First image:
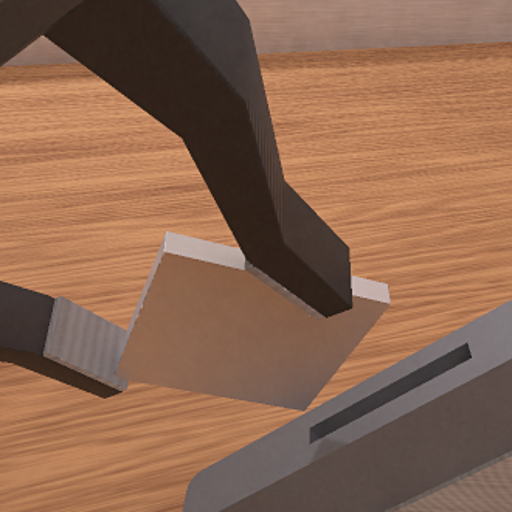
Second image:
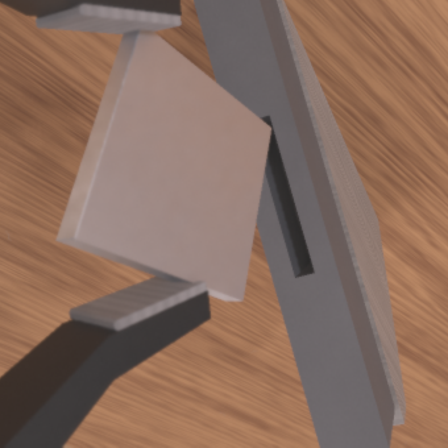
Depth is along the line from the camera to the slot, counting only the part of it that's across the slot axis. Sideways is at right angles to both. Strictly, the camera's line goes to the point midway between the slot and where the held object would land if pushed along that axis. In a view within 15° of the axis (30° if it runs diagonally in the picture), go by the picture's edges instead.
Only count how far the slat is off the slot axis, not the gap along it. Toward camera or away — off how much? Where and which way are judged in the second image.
3.5 mm away from the camera.

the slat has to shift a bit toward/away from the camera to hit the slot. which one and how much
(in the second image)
toward, 3.5 mm

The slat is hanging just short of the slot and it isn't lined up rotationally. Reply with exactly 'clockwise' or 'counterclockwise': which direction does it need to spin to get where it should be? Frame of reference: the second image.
counterclockwise

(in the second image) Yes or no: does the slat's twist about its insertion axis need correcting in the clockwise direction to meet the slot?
No

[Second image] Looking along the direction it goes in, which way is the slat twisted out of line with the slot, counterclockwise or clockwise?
It's twisted 13° clockwise out of line.

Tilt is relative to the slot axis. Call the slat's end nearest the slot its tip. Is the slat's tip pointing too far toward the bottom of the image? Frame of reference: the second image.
Yes

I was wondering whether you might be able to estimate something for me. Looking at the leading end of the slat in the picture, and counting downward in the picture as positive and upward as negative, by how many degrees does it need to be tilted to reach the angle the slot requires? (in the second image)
-33°

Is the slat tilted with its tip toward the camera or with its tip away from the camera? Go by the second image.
It's tilted 9° with its tip toward the camera.

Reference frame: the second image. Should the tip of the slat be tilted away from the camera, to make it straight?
Yes
